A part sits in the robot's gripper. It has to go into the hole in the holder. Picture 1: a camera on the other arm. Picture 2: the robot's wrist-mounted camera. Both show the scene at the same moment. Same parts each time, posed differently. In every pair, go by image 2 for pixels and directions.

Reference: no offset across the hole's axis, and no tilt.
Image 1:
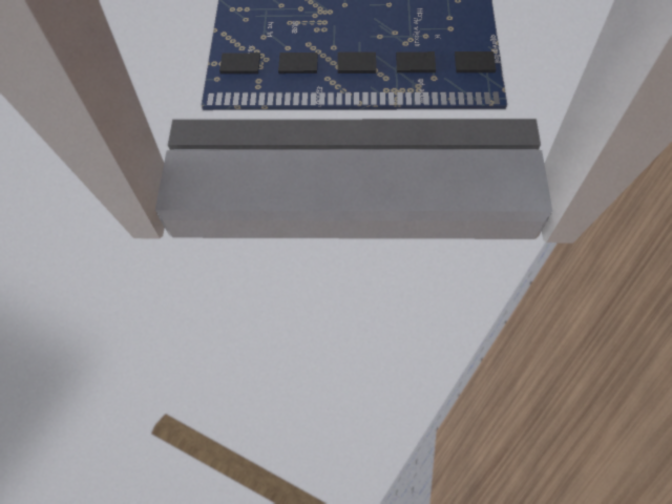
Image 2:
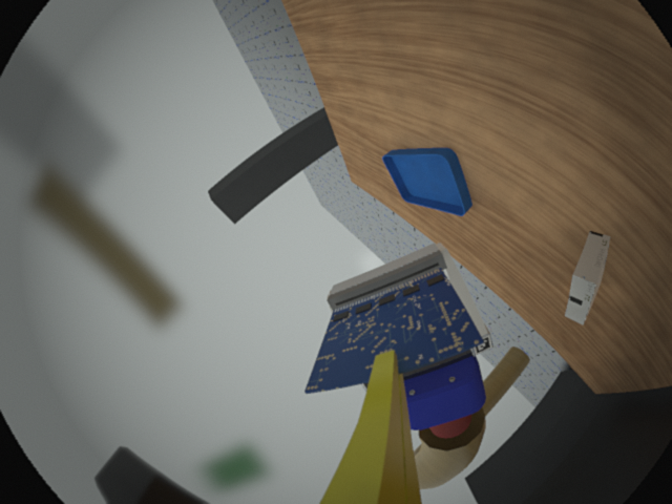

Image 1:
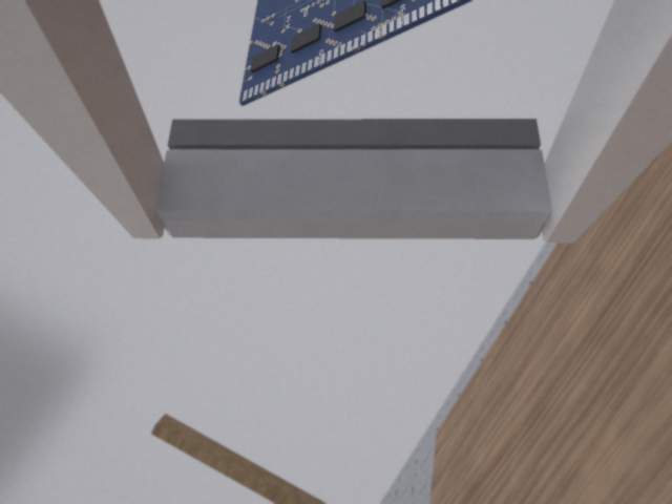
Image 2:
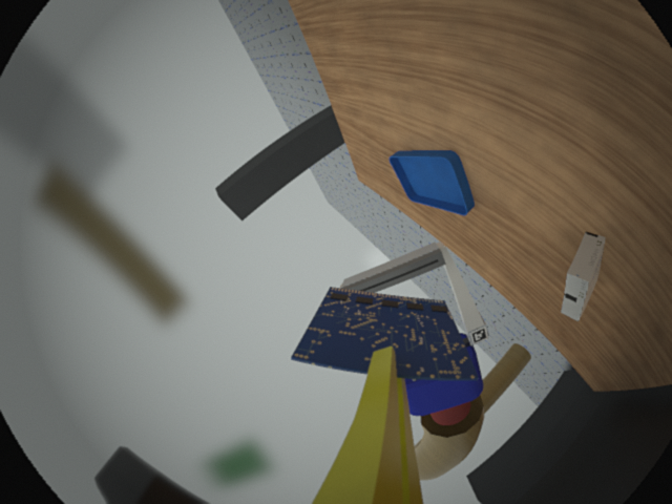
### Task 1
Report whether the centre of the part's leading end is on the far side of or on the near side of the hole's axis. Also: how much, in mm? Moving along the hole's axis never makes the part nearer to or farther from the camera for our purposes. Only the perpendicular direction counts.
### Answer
near side, 2.3 mm
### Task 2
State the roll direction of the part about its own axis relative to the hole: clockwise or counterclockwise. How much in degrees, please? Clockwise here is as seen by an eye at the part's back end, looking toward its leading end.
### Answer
clockwise, 31 deg
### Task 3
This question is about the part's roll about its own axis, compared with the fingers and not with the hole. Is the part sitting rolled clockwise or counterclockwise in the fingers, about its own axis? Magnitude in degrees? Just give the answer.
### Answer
clockwise, 31 deg
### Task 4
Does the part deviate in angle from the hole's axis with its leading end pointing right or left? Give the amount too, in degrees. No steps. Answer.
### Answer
0 deg
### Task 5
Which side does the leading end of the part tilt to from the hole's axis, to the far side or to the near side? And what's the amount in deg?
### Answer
far side, 3 deg
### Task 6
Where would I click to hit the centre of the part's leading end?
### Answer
(388, 295)
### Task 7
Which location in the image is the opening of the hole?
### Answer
(391, 279)

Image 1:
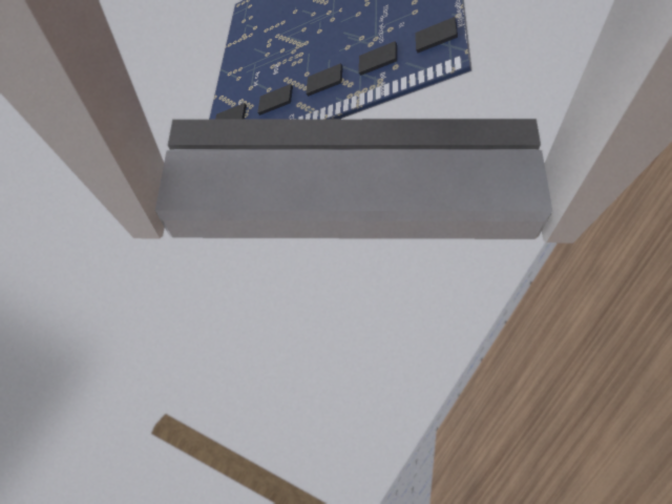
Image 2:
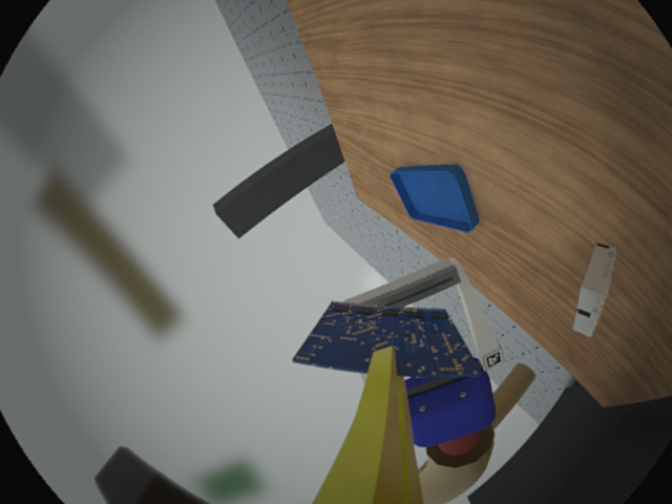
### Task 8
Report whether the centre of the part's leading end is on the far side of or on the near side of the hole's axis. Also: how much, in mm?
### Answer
far side, 2.2 mm
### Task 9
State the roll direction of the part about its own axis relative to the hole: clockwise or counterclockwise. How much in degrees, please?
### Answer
clockwise, 27 deg
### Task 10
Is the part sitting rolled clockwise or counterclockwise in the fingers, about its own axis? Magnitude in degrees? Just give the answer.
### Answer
clockwise, 28 deg
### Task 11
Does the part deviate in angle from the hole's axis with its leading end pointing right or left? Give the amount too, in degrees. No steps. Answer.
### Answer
0 deg
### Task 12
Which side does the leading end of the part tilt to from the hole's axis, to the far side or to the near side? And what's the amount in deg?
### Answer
far side, 5 deg
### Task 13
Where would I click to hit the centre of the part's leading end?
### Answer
(388, 306)
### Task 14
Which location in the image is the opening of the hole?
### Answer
(399, 300)

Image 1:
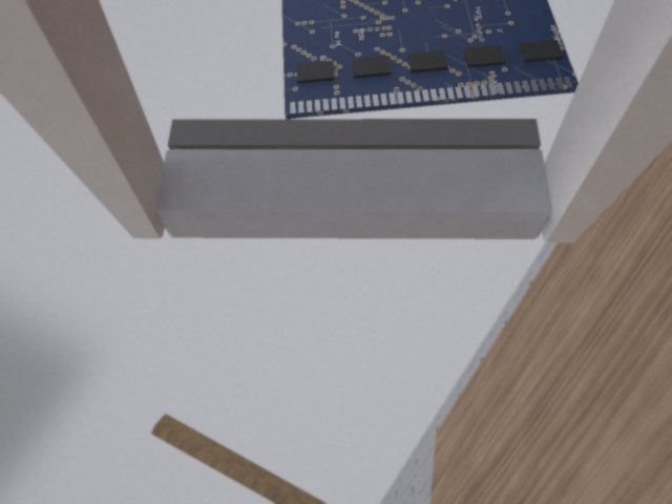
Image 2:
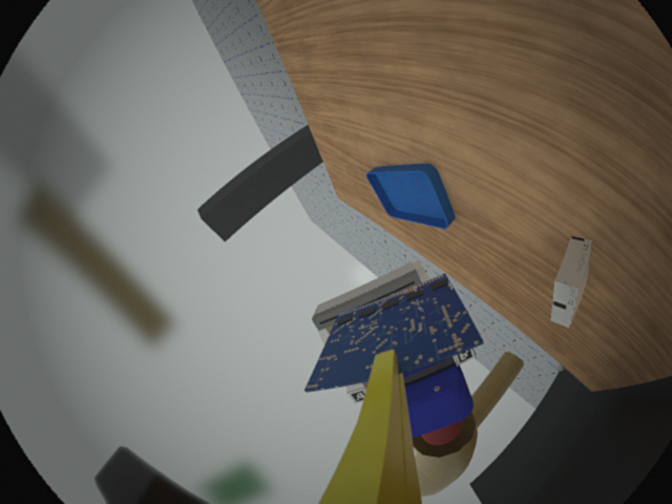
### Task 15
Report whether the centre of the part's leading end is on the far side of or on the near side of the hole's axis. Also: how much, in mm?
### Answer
near side, 10.5 mm
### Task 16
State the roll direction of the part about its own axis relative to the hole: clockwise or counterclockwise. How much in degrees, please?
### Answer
clockwise, 2 deg
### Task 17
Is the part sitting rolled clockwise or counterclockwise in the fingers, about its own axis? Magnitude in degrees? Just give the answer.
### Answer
0 deg
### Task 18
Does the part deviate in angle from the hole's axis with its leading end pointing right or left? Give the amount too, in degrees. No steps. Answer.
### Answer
right, 5 deg
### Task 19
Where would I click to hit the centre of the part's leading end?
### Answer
(390, 296)
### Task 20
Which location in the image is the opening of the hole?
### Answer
(365, 304)

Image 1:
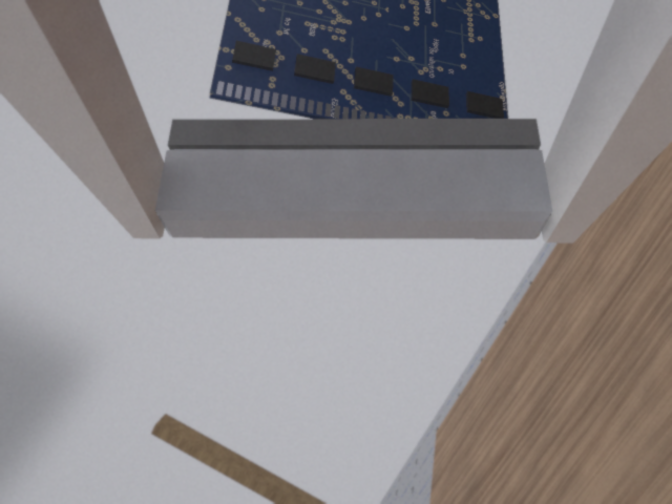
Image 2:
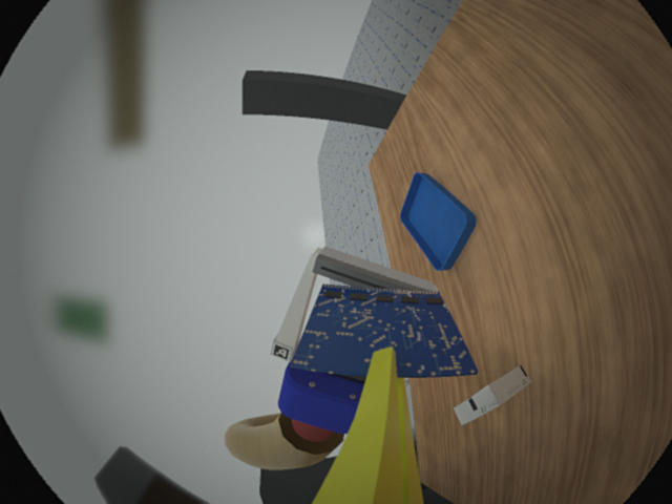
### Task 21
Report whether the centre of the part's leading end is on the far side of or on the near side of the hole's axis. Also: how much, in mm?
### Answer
far side, 1.1 mm
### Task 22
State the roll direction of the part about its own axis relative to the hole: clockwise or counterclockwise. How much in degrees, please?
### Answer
counterclockwise, 15 deg
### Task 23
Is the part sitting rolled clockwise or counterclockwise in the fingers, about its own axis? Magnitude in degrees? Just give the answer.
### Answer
clockwise, 29 deg
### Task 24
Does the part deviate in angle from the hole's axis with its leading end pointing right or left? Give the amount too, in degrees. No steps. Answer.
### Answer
left, 2 deg
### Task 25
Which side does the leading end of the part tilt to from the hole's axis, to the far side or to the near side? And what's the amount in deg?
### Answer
near side, 1 deg
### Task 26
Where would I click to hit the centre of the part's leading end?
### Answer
(381, 289)
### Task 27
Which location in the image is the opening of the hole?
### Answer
(377, 286)
